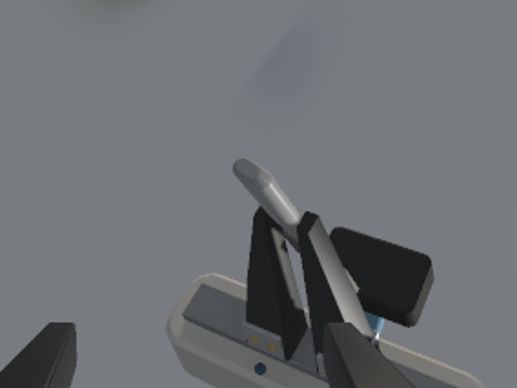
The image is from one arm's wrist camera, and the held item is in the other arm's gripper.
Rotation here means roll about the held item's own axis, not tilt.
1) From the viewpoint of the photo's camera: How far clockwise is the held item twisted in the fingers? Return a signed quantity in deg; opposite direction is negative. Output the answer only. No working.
15
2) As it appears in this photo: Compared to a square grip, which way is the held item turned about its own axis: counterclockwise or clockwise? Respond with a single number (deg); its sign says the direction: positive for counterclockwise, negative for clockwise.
-15
